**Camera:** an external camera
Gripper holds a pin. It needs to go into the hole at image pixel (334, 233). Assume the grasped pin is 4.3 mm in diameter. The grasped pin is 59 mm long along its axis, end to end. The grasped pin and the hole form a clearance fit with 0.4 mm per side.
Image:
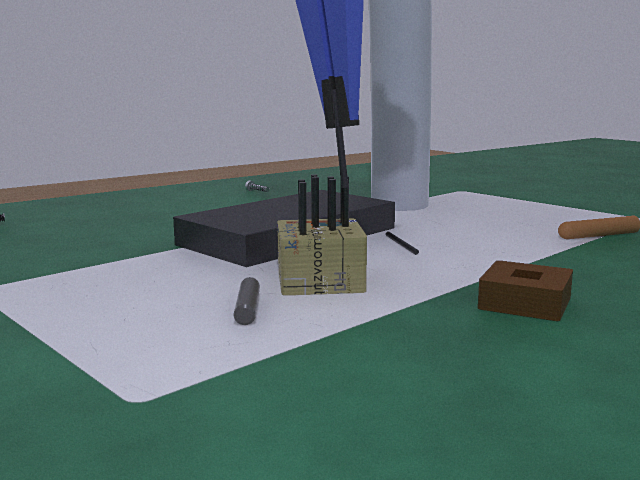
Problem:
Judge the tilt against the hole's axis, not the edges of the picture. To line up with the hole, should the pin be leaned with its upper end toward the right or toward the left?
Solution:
Its upper end should be leaned toward the right.

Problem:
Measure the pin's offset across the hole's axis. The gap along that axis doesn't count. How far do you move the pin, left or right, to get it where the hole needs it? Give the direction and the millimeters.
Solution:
6.6 mm left

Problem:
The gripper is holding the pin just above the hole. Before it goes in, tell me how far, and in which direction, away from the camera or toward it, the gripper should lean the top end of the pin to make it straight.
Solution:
5 degrees, toward the camera

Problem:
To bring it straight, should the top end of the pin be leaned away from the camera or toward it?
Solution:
Lean it 5 degrees toward the camera.

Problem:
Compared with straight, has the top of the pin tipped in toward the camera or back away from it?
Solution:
It has tipped 5 degrees back away from the camera.
